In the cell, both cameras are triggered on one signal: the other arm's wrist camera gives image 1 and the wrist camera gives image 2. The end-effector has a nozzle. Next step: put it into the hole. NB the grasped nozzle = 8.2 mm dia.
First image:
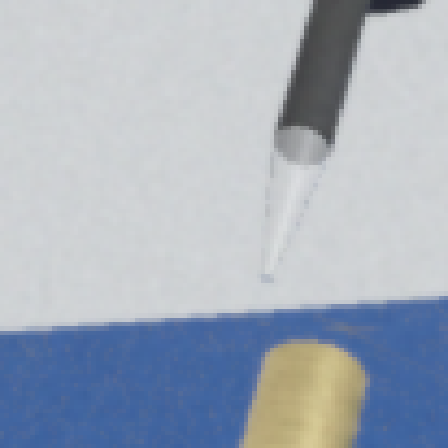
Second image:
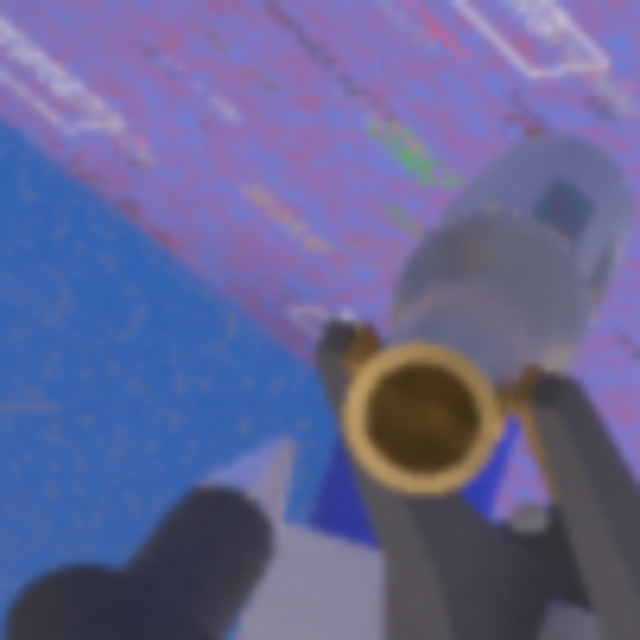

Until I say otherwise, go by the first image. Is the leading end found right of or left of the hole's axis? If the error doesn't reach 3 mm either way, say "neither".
left
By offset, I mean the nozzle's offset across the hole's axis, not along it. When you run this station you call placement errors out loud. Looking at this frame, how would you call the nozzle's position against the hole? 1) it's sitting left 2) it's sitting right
1
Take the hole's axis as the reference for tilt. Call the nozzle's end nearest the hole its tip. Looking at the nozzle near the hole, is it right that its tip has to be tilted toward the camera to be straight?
Yes
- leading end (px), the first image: [265, 278]
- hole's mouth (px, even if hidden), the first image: [314, 375]
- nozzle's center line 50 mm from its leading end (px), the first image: [337, 17]
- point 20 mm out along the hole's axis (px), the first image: [343, 254]
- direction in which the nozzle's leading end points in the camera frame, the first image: [-0.21, 0.85, -0.47]
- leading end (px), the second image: [285, 445]
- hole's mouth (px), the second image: [421, 419]
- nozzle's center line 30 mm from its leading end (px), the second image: [198, 567]
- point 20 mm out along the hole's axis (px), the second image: [382, 480]
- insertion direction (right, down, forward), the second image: [0.30, -0.22, 0.93]
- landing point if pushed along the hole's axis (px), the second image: [316, 407]
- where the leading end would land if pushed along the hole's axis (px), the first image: [243, 360]
